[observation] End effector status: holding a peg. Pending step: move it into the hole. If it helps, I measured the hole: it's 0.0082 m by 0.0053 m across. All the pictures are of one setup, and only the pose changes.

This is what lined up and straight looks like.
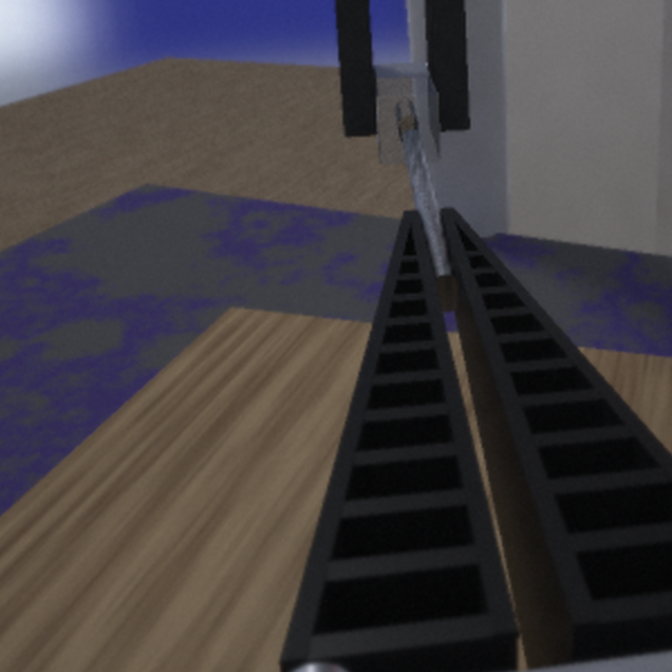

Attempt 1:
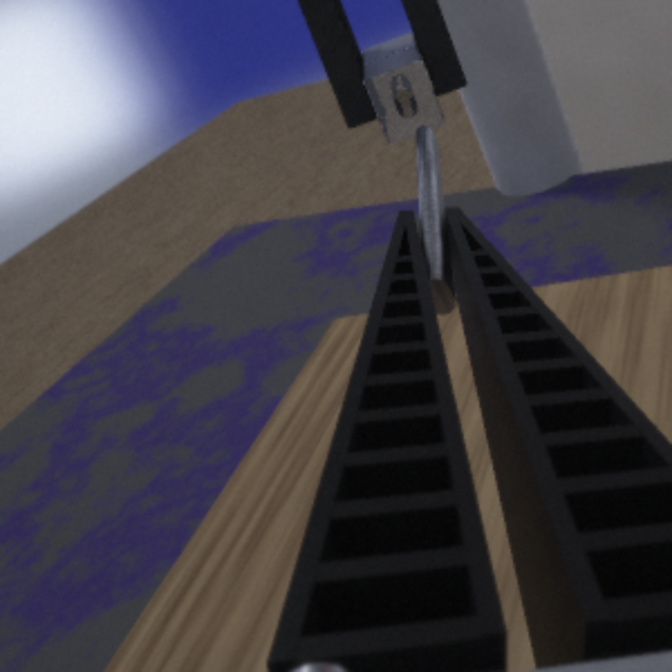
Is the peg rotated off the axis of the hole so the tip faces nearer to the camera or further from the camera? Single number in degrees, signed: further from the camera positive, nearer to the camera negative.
0
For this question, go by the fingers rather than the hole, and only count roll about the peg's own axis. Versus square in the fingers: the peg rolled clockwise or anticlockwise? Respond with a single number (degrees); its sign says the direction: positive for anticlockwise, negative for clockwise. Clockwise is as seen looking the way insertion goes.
22
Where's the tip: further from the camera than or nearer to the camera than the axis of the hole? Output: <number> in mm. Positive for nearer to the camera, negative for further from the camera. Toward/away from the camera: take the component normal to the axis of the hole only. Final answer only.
-6.9
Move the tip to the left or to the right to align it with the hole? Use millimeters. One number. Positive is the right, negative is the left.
-2.9
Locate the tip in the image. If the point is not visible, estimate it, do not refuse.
(426, 138)
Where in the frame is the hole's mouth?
(405, 103)

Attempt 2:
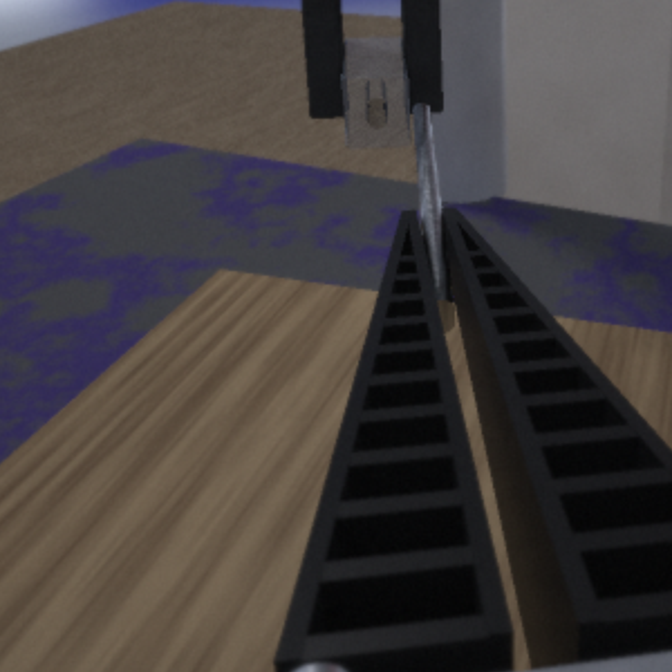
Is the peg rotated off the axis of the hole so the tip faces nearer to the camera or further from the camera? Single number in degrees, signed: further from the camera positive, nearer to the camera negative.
-5
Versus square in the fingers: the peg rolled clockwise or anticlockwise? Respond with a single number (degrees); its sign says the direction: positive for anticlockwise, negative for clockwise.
0
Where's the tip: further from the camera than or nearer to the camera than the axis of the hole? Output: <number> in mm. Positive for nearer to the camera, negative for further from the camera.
-1.2
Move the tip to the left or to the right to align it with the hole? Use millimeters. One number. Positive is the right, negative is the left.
-10.8
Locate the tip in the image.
(421, 116)
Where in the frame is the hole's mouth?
(377, 113)

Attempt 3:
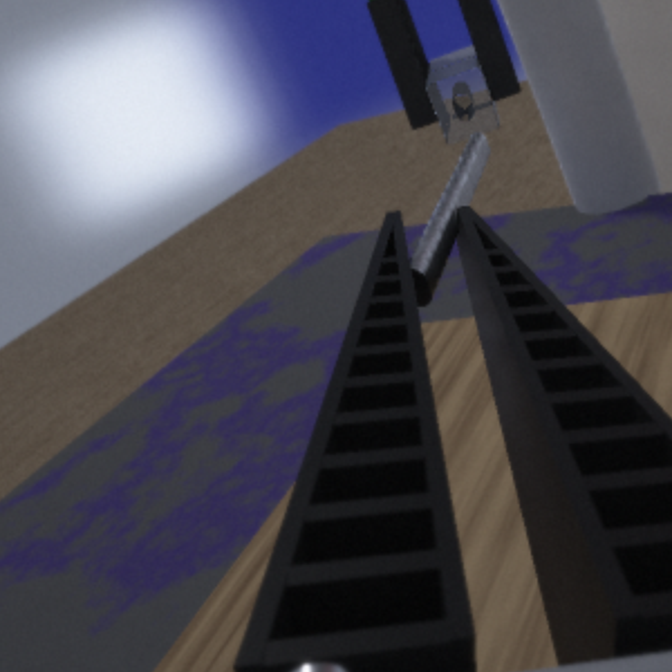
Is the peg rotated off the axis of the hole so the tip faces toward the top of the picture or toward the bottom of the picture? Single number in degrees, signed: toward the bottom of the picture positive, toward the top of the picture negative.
-1
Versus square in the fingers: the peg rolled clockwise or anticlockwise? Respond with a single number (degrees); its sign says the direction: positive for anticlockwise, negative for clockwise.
19
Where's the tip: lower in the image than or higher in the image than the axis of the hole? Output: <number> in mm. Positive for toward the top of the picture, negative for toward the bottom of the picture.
-2.1
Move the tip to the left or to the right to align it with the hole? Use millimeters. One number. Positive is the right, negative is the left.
-3.9
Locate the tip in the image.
(480, 145)
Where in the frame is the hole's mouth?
(463, 107)

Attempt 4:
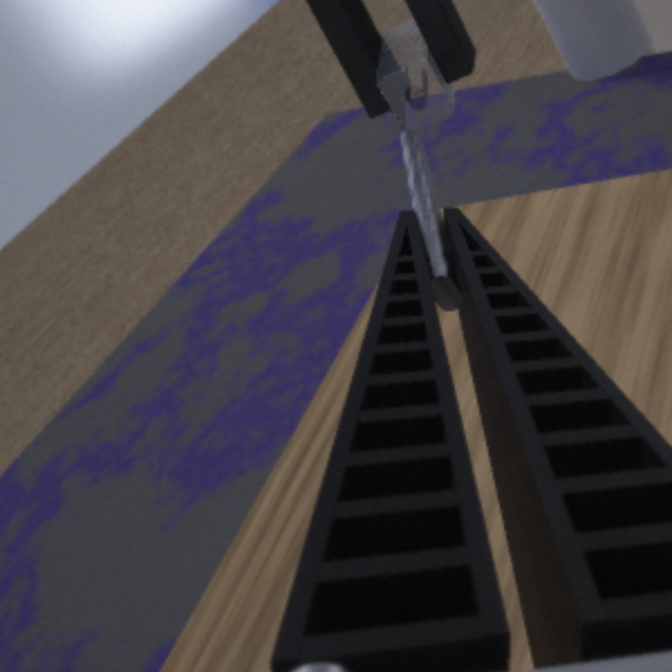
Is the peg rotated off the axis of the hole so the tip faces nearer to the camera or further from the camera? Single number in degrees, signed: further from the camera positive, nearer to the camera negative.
11
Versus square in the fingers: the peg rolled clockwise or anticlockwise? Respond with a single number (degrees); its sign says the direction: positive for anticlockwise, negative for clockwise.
29
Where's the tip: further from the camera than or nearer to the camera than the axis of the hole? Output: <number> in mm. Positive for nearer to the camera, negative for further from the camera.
2.9
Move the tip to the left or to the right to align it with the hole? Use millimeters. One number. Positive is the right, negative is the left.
0.9
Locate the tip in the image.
(411, 142)
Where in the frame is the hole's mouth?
(416, 98)
